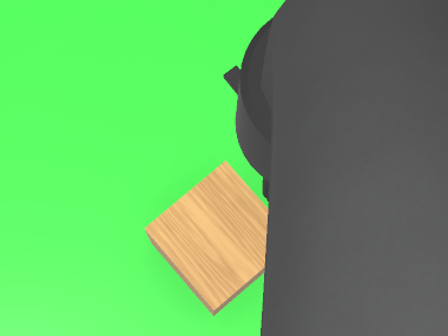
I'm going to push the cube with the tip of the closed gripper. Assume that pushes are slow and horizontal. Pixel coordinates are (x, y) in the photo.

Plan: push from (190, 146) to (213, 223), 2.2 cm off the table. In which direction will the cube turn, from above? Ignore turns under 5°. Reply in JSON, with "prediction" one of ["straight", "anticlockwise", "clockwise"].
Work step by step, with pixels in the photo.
In the photo, it goes mostly down.
The center of mass is at (219, 241).
The push's line passes through the center of mass.
Pushing down, through the center of mass, slides it with almost no turn.
Answer: {"prediction": "straight"}
